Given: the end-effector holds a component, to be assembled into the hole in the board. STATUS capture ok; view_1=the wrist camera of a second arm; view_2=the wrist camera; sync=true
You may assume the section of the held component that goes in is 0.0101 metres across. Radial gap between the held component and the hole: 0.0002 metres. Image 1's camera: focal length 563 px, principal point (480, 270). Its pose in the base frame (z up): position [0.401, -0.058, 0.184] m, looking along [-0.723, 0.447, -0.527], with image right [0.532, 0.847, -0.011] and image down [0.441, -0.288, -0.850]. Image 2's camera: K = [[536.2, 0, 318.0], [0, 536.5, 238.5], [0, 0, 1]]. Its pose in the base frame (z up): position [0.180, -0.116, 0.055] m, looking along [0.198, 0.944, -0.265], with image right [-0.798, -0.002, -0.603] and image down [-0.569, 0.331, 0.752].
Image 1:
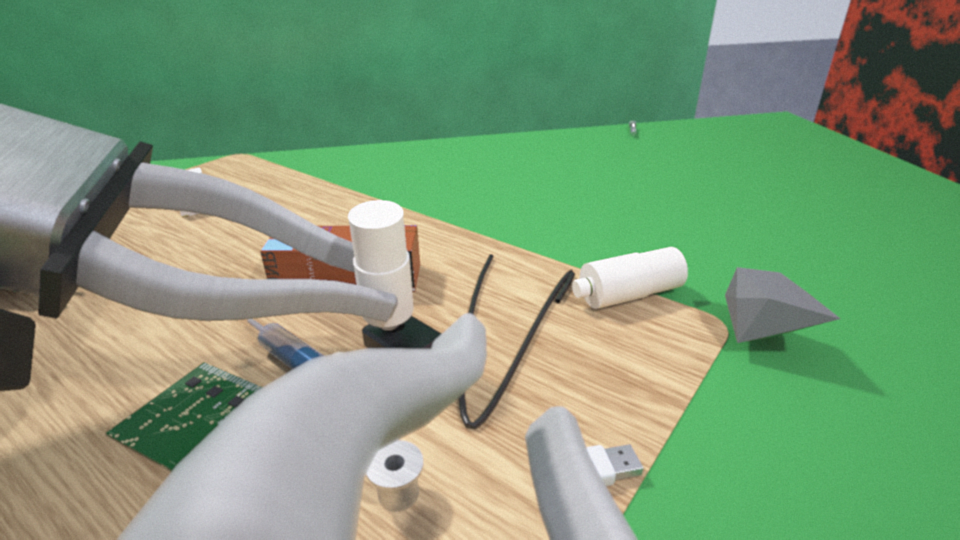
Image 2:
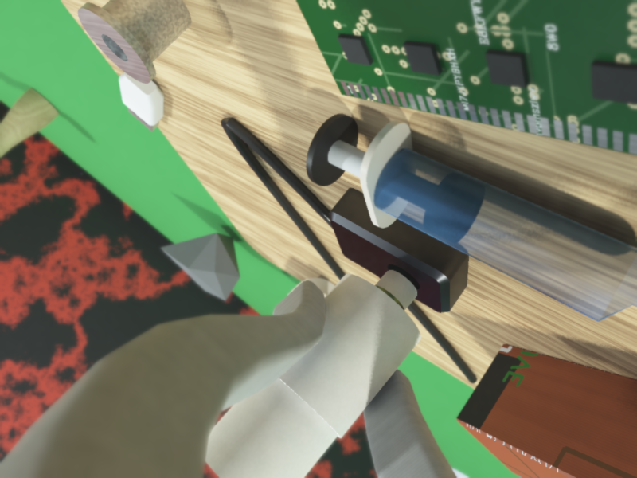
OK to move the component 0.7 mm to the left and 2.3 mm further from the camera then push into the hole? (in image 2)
No. Tilt the component's tail end 4° to the right, pivoting on its tip. Then make that move, and slide it straight in.
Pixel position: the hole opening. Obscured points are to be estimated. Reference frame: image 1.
(394, 326)
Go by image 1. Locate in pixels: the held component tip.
(389, 323)
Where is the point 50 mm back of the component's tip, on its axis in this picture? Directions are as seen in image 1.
(379, 239)
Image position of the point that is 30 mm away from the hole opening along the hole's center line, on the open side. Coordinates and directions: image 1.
(388, 276)
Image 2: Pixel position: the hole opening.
(403, 276)
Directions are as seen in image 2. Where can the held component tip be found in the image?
(402, 282)
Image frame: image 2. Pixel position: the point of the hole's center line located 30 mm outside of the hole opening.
(337, 367)
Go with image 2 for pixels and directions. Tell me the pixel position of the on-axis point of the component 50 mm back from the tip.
(273, 434)
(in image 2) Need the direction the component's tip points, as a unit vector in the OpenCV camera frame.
[0.66, -0.70, 0.28]
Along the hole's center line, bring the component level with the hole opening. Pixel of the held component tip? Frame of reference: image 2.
(407, 276)
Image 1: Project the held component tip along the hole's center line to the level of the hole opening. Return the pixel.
(389, 327)
